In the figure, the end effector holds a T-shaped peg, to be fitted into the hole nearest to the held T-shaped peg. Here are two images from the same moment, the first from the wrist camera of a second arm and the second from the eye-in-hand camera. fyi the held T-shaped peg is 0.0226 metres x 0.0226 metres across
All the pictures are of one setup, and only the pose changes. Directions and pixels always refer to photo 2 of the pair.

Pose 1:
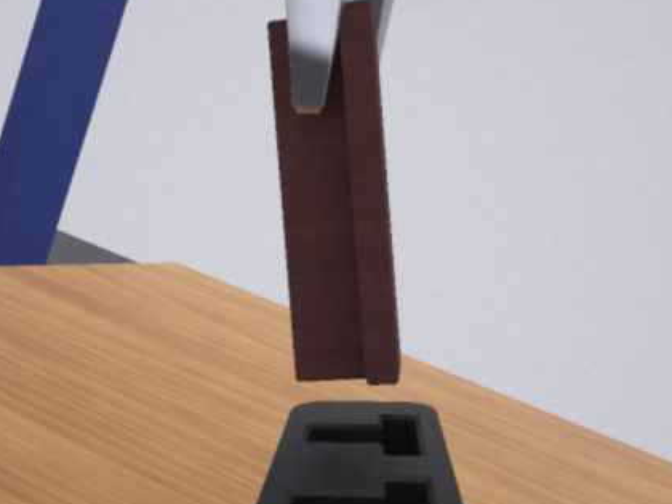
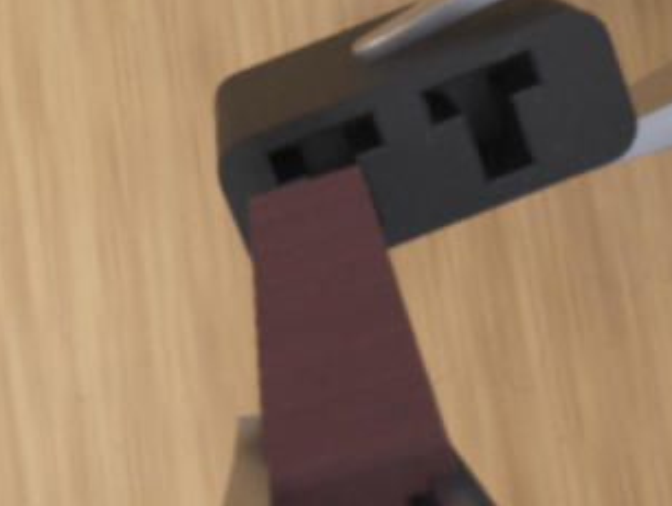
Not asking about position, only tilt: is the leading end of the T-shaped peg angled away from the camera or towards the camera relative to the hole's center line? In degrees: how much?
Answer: Towards, 4.1 degrees
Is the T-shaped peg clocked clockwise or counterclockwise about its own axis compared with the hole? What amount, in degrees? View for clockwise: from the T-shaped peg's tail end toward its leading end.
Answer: Clockwise, 3.3 degrees
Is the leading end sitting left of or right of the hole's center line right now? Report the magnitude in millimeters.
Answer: Left, 7 mm

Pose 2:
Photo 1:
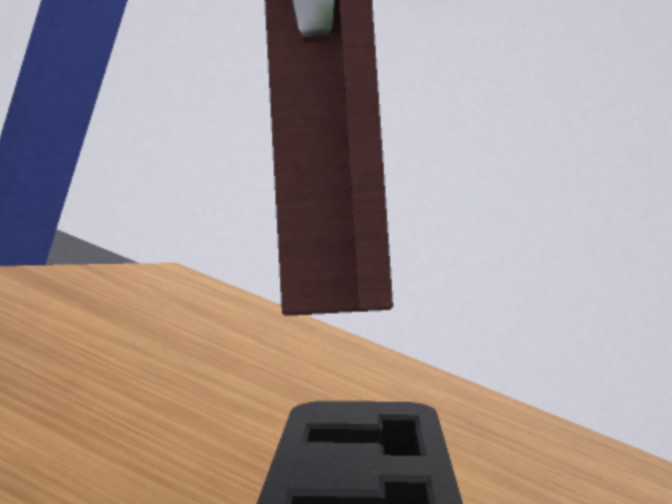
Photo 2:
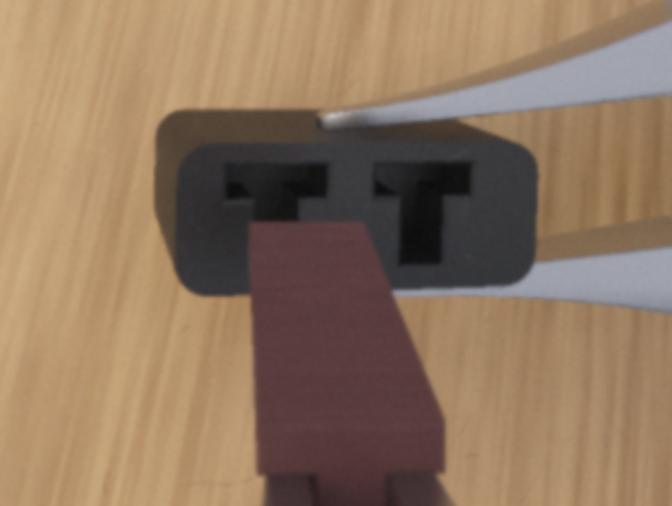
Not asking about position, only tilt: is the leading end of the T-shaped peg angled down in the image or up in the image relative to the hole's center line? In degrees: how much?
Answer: Up, 3.1 degrees
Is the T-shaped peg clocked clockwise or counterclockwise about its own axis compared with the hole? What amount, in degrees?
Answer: Counterclockwise, 1.7 degrees
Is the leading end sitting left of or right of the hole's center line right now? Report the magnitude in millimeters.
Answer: 0 mm

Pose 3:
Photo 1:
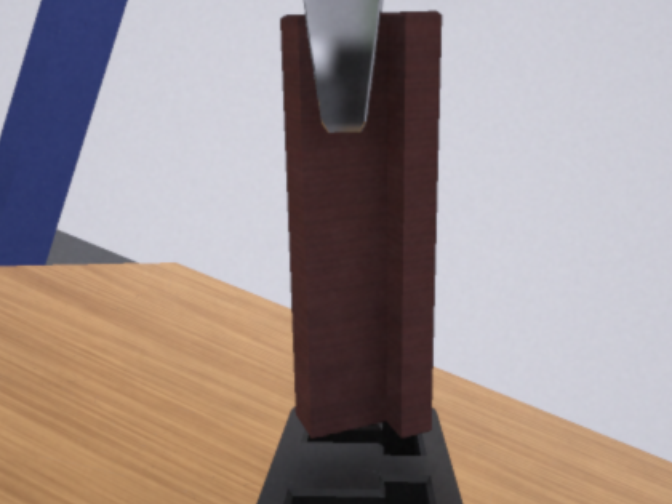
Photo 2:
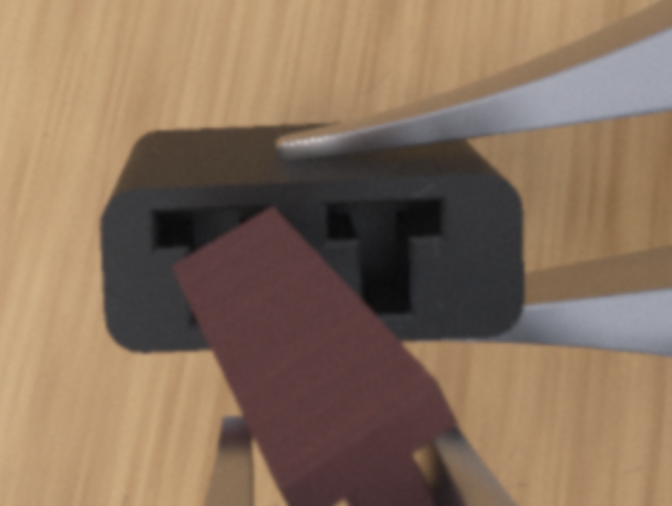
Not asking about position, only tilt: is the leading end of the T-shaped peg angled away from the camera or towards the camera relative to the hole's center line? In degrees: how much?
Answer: Away, 1.0 degrees
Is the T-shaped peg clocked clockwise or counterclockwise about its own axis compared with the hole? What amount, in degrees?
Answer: Counterclockwise, 24.8 degrees
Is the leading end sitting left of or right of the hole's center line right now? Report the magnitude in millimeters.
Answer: Right, 6 mm

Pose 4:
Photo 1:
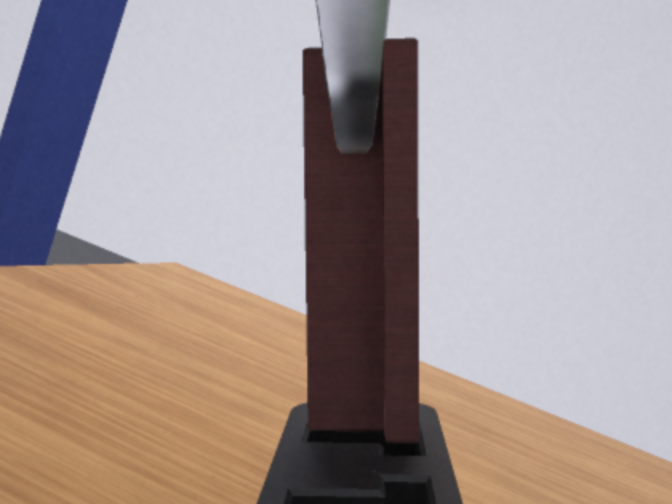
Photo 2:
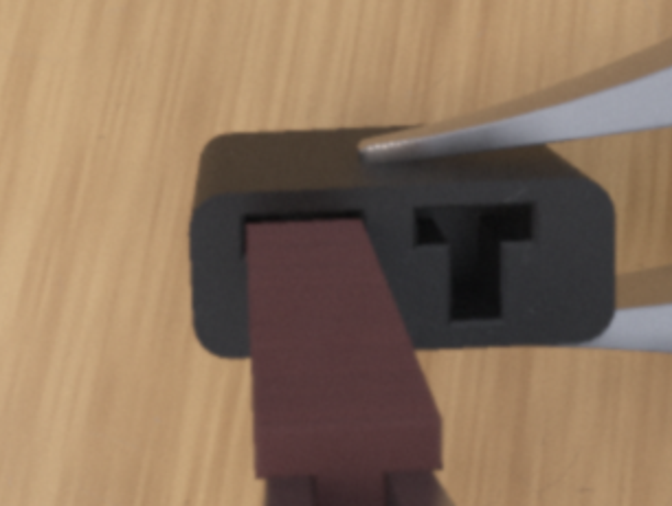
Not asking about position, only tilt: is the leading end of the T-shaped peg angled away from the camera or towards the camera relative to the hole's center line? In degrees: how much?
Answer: 0.0 degrees
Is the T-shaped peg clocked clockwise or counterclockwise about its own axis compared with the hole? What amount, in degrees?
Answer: 0.0 degrees
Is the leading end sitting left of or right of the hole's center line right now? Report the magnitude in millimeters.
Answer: 0 mm
